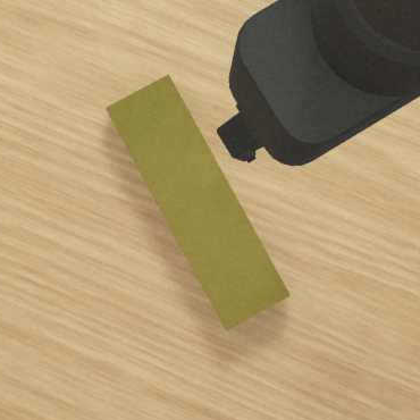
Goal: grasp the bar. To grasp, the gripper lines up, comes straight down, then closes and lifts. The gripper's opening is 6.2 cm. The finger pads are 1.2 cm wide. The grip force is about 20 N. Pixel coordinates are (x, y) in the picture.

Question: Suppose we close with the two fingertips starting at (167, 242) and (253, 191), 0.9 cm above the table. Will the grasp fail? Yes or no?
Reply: No
